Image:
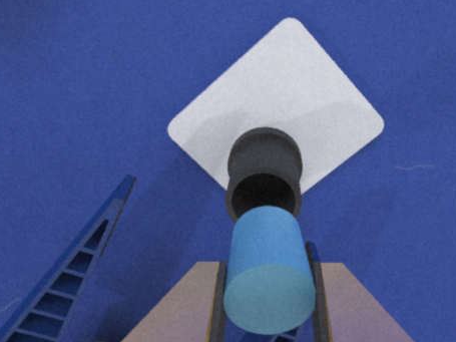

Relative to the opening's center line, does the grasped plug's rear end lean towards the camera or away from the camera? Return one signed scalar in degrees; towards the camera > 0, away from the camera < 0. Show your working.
If it were straight, the grasped plug would be seen about 36° from end-on
It's seen about 39° from end-on
Its rear end leans 39 - 36 = 3° away from the camera, so its leading end points towards the camera
Answer: -3
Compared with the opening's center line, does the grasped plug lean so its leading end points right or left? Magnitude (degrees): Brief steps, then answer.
Leading end at [266, 234]
20 mm back along its center line: [269, 289]
If it were straight, that would be at [265, 286]
The difference has a component of 4.6 px right
At about 4.17 px/mm, that's 4.6 / 4.17 = 1.1 mm
Its rear end leans asin(1.1 / 20) = 3° that way, so its leading end points left
Answer: 3° left
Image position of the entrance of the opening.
[263, 201]
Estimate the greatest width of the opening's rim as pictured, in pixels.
64
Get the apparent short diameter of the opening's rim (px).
56
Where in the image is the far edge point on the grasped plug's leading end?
[265, 260]
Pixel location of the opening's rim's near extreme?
[264, 173]
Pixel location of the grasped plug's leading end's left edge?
[233, 234]
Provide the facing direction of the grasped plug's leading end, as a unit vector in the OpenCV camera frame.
[-0.06, -0.36, 0.93]
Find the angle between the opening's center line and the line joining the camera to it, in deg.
32
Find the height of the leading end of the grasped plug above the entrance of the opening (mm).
17.1
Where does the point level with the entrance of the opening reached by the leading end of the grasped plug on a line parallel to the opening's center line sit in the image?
[267, 201]
